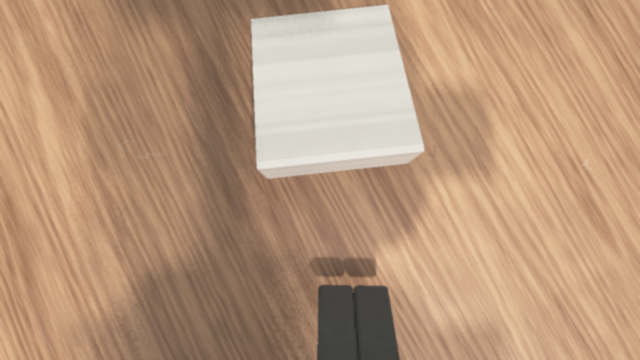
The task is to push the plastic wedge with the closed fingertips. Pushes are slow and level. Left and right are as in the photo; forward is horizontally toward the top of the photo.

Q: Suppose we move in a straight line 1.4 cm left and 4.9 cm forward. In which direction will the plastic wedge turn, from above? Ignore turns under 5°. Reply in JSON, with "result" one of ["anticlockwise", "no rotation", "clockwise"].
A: {"result": "clockwise"}
